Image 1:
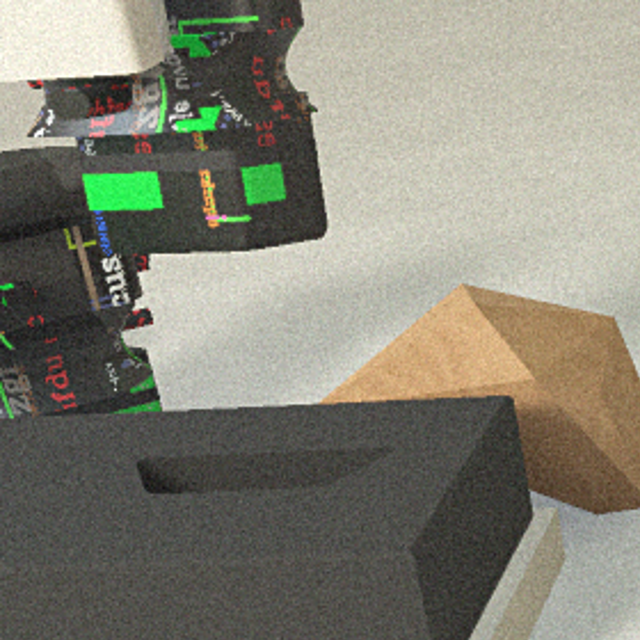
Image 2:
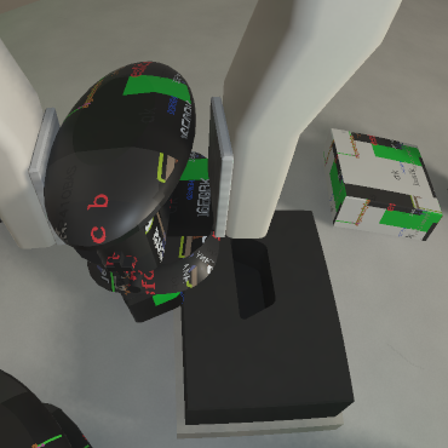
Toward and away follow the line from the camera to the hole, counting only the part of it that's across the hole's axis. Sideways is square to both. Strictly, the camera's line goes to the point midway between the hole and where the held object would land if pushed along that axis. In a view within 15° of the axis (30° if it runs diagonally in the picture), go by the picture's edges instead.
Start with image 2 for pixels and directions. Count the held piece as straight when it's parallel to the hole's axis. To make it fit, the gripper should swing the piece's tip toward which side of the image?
Left

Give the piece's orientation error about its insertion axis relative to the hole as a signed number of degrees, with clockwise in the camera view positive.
9°

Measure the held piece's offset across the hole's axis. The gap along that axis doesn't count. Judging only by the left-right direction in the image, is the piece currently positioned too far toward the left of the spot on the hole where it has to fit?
Yes

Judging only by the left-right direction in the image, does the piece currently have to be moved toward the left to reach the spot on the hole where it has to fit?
No

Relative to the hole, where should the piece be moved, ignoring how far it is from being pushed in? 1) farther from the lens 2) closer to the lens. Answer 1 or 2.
1
